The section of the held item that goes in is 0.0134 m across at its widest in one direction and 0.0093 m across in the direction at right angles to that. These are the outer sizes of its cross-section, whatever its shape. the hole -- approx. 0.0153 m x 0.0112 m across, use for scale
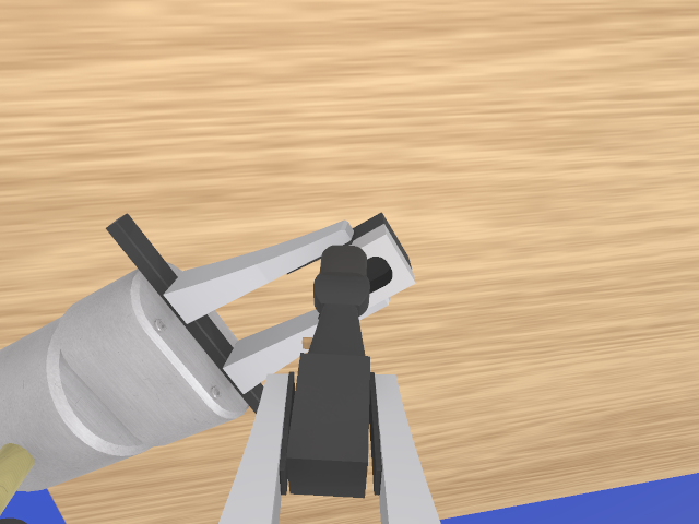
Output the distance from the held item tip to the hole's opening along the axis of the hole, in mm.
10.2 mm
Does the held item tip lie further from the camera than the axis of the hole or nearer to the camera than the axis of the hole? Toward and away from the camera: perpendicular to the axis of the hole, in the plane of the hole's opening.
Nearer
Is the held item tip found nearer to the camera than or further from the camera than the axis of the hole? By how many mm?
Nearer, 12.0 mm
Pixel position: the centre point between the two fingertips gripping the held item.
[331, 384]
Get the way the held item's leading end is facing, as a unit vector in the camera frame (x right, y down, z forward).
[0.05, -0.68, 0.73]
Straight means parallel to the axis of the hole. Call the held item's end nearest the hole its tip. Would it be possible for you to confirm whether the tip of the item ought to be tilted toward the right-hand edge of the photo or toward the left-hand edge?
It ought to be tilted toward the left-hand edge.
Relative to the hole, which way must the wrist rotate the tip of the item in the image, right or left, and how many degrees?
Left, 3.8 degrees
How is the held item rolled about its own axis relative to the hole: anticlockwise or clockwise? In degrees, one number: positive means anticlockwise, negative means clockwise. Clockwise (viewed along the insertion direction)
-32.4
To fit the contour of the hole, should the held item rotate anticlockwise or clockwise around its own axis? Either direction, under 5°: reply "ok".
Anticlockwise
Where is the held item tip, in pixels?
[344, 255]
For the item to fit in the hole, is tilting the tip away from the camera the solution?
Yes
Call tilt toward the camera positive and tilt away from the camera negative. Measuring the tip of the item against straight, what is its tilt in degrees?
+19.8°
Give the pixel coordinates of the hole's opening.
[368, 276]
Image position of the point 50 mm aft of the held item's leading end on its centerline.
[333, 398]
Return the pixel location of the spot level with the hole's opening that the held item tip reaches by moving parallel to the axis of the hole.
[344, 243]
